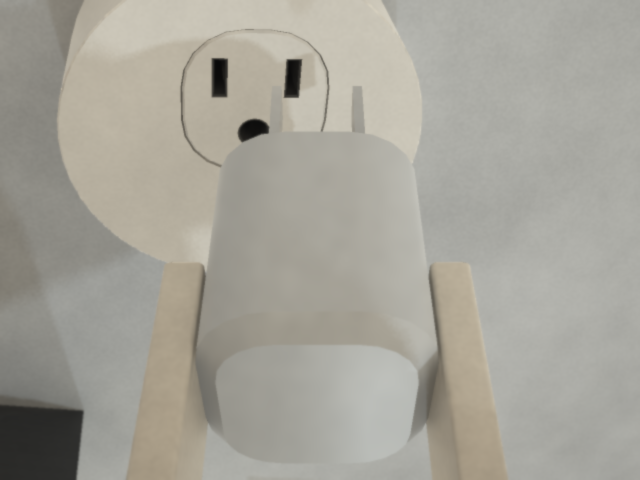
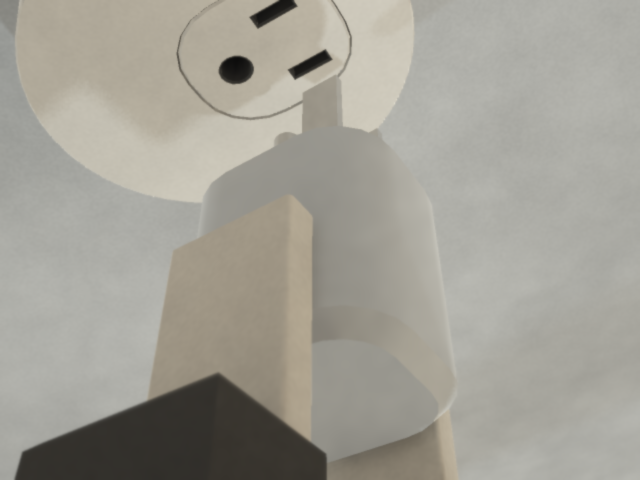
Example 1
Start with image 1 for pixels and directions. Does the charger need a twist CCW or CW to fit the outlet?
It needs a 5.6° twist CW.
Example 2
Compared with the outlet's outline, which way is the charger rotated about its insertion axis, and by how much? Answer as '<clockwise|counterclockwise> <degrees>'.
counterclockwise 5.6
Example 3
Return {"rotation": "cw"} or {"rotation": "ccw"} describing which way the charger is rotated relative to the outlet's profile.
{"rotation": "ccw"}
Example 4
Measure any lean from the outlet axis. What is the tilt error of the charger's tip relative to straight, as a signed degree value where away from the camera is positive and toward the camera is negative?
-4.9°
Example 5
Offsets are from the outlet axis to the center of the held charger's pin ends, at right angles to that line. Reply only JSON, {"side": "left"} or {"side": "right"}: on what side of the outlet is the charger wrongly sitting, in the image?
{"side": "right"}
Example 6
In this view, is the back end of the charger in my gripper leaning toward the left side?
Yes
